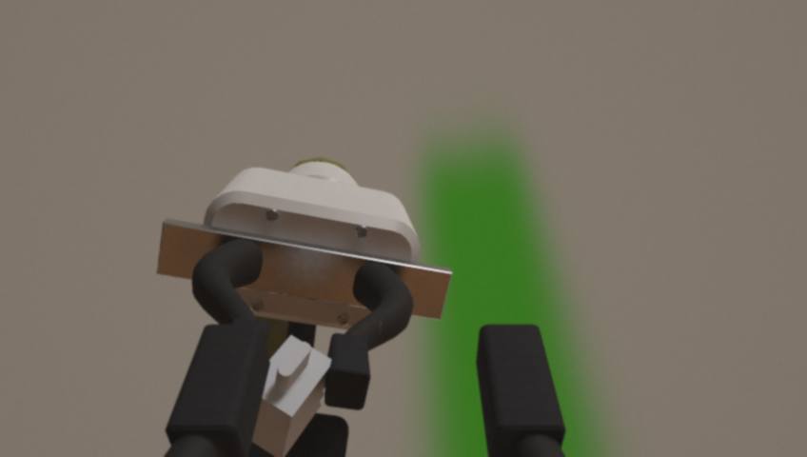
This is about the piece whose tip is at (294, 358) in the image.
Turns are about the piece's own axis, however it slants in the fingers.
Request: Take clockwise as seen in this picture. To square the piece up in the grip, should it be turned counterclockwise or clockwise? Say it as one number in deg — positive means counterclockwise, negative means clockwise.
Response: 26

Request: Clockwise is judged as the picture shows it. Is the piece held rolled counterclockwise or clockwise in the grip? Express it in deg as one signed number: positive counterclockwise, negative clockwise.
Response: -26

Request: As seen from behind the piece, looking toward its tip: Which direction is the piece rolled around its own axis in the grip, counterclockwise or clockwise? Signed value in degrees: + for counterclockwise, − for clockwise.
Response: 26

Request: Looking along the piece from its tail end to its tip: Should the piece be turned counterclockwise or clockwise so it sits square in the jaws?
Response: clockwise
